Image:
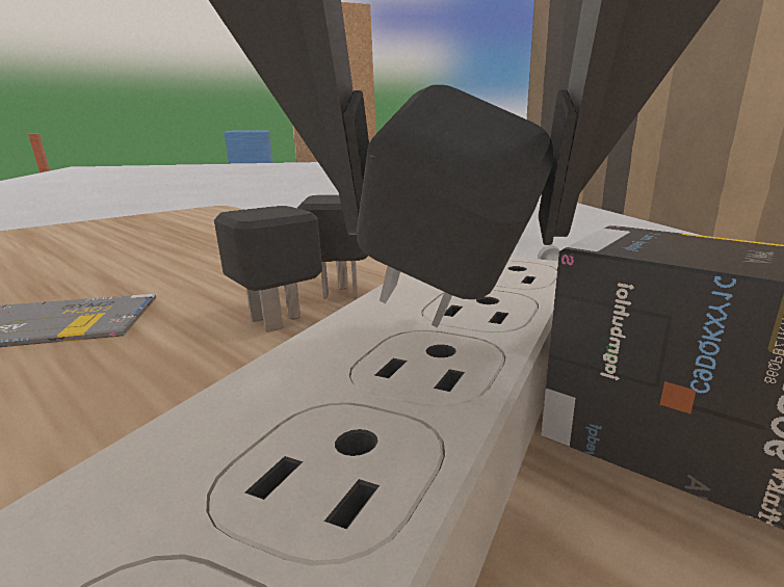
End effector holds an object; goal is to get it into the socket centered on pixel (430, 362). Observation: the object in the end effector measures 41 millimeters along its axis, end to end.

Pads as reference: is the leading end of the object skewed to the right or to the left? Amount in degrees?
15 deg left
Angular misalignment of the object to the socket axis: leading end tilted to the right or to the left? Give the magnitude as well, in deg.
13 deg left
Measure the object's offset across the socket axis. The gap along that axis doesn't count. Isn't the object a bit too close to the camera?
No
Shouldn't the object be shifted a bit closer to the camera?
Yes
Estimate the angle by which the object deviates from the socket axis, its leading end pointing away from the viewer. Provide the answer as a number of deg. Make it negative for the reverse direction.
32
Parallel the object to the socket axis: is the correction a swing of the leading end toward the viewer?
yes
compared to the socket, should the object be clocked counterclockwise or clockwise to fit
clockwise
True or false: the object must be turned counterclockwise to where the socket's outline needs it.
False
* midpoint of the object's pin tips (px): (421, 290)
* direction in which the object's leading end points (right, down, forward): [-0.24, 0.58, 0.78]
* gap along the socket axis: 9.9 mm
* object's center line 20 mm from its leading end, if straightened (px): (420, 203)
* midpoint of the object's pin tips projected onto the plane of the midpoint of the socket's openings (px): (422, 329)
